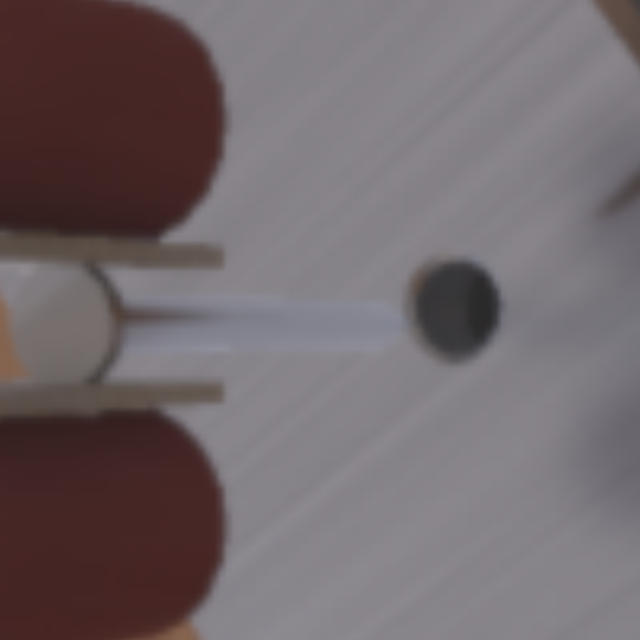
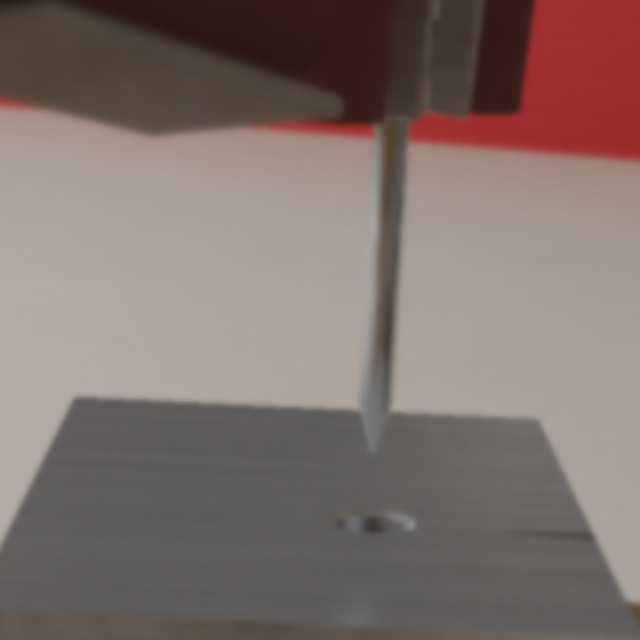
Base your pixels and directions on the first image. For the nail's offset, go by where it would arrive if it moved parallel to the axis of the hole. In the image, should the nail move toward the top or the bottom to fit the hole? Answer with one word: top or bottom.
top
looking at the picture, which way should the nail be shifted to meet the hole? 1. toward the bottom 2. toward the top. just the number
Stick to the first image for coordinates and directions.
2
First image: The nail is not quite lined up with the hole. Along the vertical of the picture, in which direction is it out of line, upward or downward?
Downward
